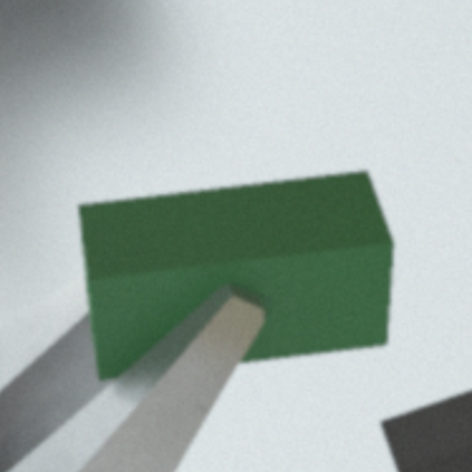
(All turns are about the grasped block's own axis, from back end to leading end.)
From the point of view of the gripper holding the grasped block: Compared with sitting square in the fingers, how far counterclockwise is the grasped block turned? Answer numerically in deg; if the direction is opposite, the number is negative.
+2

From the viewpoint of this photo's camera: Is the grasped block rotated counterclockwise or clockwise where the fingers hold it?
Clockwise

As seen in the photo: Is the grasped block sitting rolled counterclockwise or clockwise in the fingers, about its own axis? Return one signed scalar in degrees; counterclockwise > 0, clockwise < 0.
-2

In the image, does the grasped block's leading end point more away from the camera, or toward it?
Toward

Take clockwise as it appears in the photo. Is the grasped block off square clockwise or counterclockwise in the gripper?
Clockwise
